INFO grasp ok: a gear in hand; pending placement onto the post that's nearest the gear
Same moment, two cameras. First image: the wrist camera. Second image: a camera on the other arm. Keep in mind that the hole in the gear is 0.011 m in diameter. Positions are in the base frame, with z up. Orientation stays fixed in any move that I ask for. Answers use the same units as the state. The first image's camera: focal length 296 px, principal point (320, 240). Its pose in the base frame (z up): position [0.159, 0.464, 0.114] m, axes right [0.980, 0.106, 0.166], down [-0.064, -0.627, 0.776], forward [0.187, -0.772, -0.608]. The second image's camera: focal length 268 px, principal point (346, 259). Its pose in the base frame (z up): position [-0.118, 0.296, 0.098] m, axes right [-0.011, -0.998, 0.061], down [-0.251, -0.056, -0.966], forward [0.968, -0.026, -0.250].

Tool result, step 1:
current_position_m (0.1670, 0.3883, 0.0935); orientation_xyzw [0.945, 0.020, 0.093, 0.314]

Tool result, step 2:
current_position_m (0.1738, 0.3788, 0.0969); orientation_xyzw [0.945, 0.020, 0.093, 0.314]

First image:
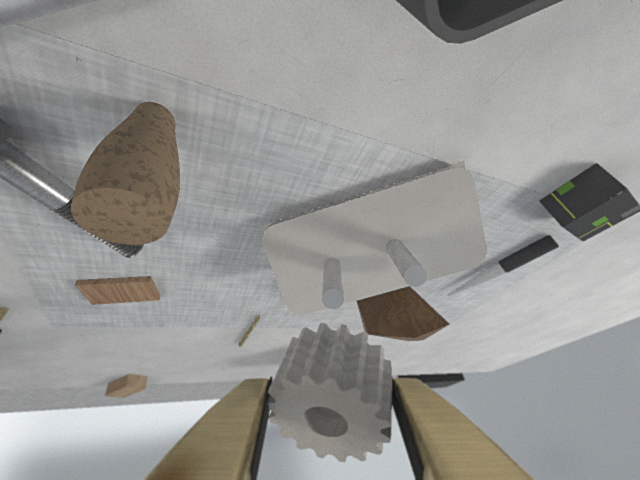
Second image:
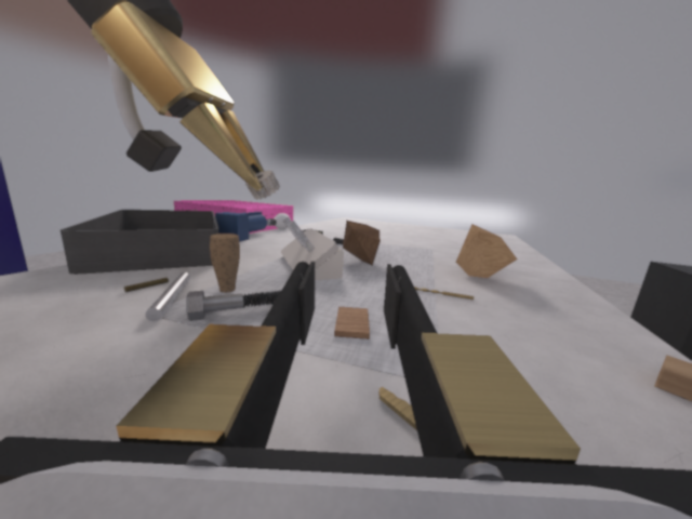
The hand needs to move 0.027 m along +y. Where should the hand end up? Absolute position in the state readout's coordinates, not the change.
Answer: (0.1738, 0.4058, 0.0969)

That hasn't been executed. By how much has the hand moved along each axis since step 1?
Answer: (0.0068, -0.0095, 0.0034)

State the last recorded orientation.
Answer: [0.945, 0.020, 0.093, 0.314]
